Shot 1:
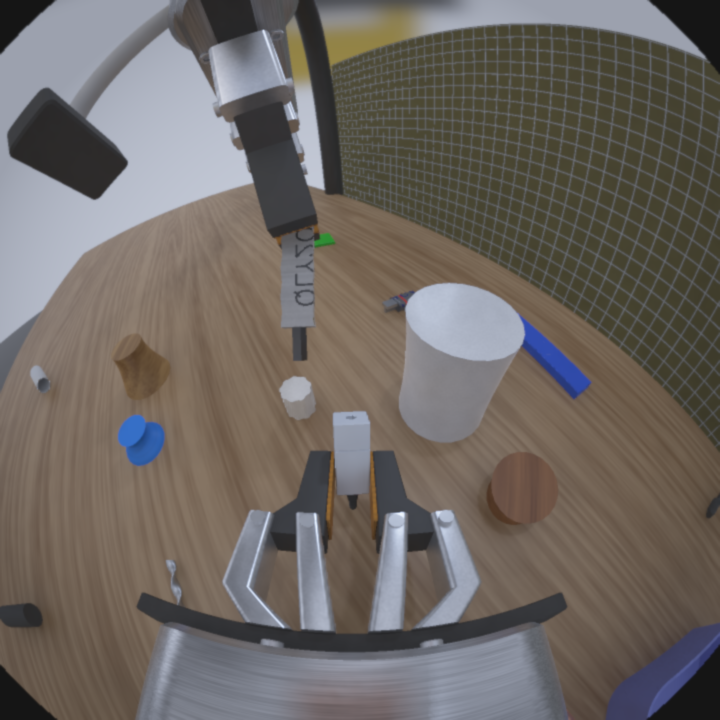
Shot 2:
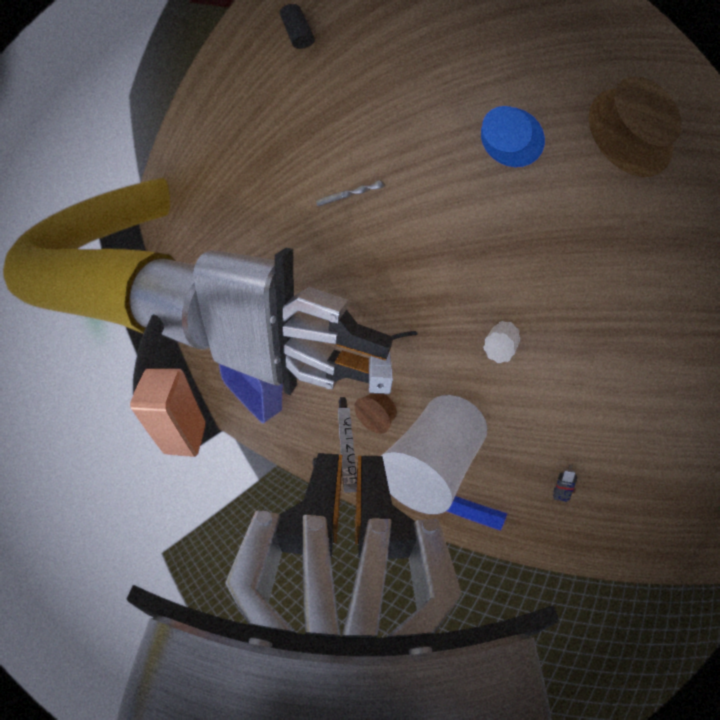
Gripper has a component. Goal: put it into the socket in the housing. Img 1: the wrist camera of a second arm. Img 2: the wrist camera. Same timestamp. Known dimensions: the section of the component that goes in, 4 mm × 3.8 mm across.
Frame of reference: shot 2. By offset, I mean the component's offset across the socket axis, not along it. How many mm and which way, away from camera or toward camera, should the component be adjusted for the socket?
15.0 mm away from the camera.
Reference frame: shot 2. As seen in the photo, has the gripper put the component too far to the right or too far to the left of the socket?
It has put it too far to the left.
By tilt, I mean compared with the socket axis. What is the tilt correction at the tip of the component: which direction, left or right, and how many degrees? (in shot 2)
Right, 8°
